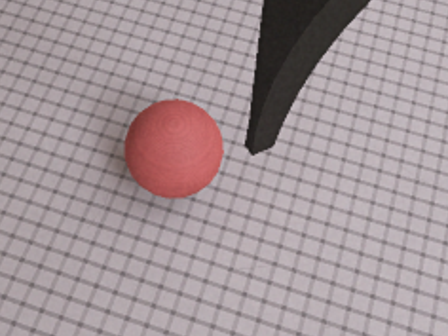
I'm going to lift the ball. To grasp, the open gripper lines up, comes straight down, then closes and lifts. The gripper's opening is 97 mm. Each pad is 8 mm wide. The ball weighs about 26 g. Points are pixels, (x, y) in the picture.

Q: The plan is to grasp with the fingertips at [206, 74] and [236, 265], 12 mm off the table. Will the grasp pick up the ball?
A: No.
